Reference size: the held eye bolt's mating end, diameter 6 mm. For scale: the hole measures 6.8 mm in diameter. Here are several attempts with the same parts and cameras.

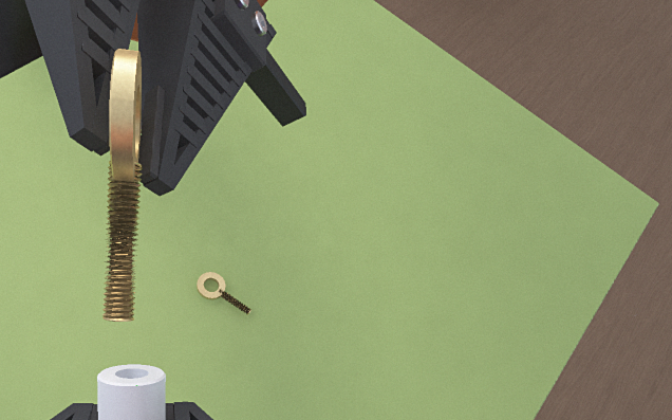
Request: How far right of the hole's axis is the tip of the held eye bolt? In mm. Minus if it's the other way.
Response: -2.5

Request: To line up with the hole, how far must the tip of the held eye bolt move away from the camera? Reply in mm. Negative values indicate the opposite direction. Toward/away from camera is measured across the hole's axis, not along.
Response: 5.6

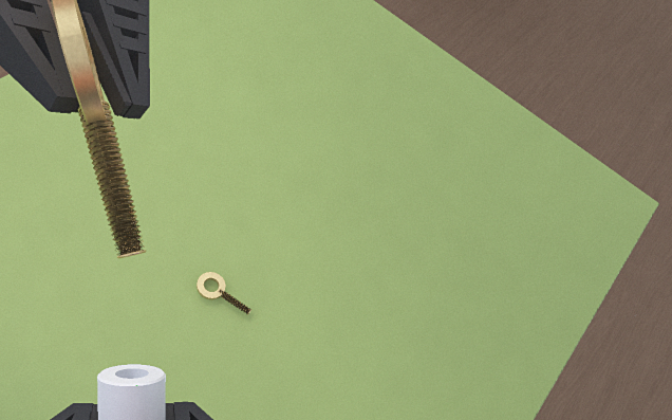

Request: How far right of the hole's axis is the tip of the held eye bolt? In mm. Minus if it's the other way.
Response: 0.1

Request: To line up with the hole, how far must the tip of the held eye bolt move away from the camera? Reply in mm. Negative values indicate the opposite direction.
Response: 0.1

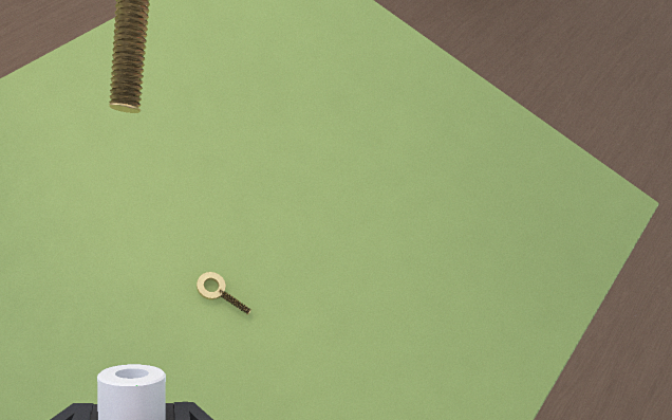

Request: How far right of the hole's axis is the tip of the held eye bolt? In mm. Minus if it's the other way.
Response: -1.2

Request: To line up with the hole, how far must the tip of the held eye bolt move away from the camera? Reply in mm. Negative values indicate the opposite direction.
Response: -1.8

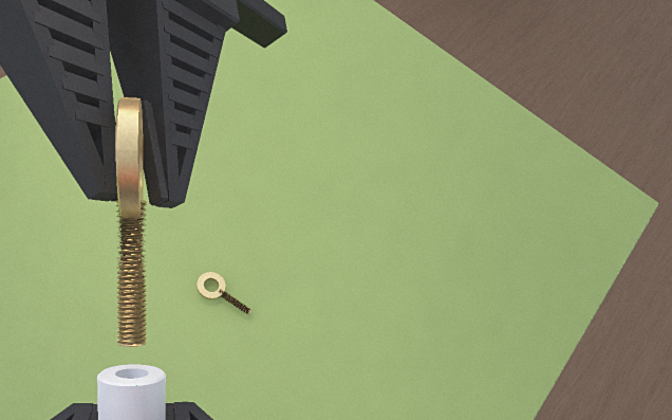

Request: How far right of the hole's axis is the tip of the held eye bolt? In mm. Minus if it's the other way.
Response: 0.0

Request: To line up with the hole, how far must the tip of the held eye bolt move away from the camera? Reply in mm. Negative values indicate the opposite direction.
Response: 0.0

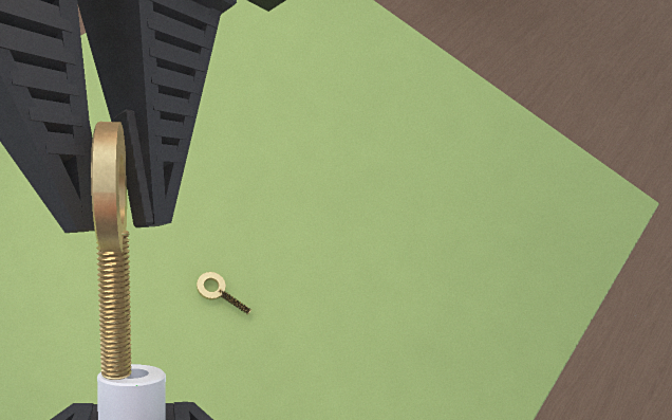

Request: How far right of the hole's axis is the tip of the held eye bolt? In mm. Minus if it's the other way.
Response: -3.0

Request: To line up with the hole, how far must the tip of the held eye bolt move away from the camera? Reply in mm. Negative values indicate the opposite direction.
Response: 1.8

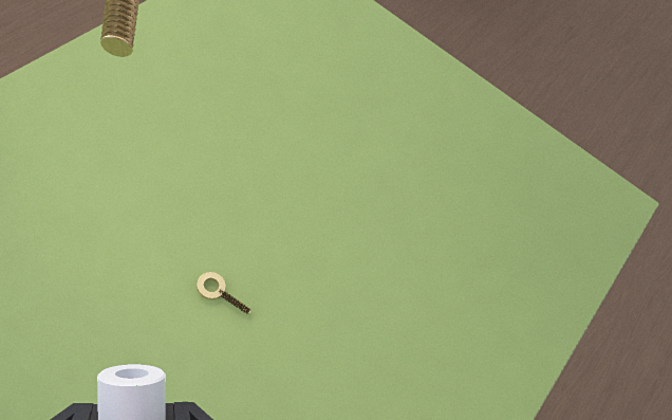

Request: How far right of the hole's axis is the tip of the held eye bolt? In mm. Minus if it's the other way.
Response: -2.6

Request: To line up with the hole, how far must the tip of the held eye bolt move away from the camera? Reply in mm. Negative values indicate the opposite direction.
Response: -2.2
